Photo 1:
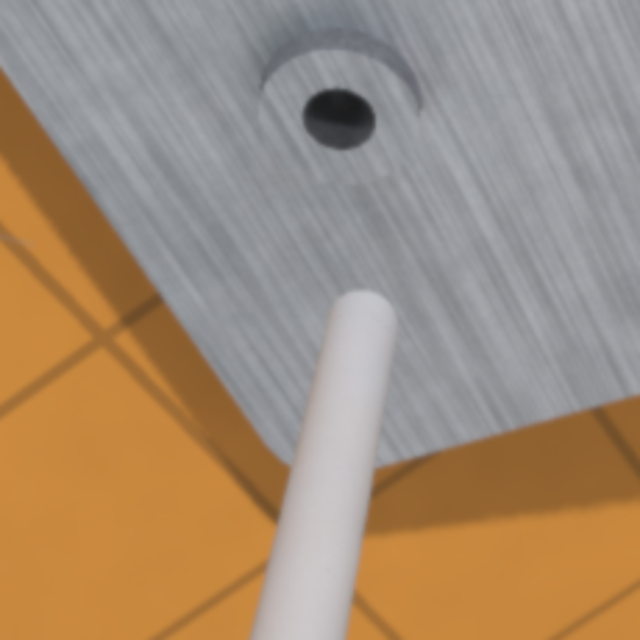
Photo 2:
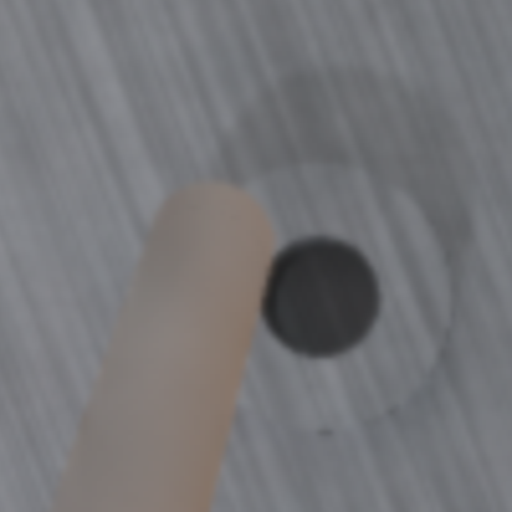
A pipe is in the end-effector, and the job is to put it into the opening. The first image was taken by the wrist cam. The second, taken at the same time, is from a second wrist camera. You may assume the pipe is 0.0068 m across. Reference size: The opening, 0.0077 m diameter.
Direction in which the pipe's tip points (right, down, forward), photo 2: [-0.01, -0.39, 0.92]
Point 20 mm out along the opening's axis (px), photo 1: x=326, y=246
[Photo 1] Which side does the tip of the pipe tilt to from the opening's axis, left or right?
Right
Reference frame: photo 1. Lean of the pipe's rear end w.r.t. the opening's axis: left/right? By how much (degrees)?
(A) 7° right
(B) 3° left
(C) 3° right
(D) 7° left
B
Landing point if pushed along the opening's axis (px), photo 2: x=256, y=267
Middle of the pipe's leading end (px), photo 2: x=212, y=241
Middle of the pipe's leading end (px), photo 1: x=363, y=323
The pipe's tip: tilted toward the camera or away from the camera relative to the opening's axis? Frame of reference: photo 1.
Away
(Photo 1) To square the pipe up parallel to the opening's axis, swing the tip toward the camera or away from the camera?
Toward
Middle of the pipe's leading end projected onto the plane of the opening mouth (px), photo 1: x=378, y=134
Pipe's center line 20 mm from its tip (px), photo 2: x=178, y=352
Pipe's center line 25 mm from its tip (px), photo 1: x=339, y=437
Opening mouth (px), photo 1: x=339, y=119
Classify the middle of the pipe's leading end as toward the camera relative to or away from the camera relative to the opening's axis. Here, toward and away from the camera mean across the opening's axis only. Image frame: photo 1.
Away
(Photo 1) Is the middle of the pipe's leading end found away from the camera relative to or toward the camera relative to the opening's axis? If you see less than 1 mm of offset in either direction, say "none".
Away
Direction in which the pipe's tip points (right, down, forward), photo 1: [0.00, -0.57, 0.82]
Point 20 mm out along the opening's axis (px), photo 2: x=296, y=282
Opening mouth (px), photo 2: x=319, y=297
